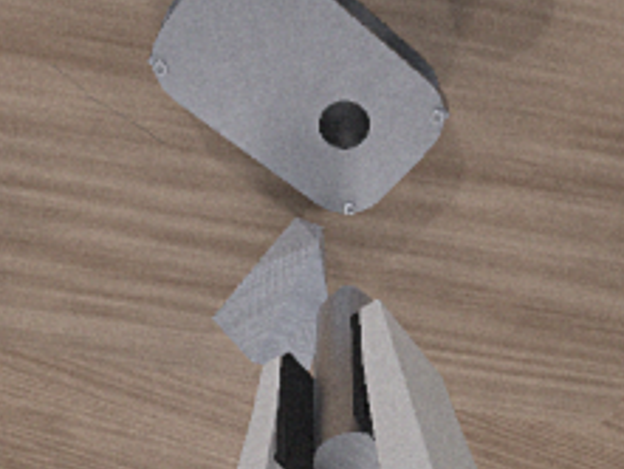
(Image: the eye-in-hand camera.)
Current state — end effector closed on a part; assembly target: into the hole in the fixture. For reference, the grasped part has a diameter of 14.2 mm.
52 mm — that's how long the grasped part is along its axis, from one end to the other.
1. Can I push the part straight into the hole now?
Not yet. Swing the part's tail end 2° to the far side, pivoting on its tip. Then push it straight in.
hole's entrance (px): (344, 125)
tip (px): (348, 297)
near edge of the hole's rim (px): (343, 100)
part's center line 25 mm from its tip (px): (351, 368)
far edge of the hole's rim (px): (345, 149)
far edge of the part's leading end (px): (349, 309)
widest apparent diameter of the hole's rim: 52 px
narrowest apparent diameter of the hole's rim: 49 px
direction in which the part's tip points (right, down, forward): [0.00, -0.65, 0.76]
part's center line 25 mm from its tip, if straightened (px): (350, 371)
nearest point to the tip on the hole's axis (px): (348, 297)
